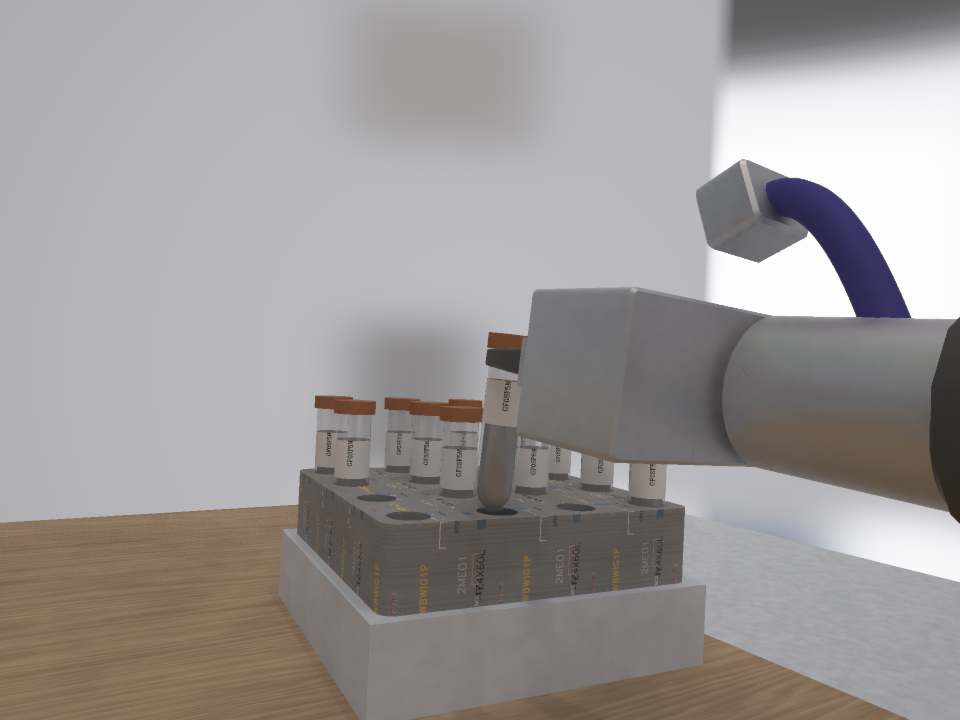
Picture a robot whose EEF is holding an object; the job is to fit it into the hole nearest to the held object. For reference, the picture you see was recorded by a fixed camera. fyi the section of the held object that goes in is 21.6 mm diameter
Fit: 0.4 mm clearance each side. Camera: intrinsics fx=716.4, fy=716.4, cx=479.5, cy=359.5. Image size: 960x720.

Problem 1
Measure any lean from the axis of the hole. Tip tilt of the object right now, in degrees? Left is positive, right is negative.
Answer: +4°
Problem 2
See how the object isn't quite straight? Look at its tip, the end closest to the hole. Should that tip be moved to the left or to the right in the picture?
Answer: Right
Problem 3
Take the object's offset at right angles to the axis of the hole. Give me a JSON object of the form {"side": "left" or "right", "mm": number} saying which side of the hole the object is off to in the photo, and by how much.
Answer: {"side": "left", "mm": 3.0}
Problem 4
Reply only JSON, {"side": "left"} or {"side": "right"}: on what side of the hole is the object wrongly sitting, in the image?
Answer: {"side": "left"}
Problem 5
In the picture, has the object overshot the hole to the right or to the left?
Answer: It has overshot to the left.
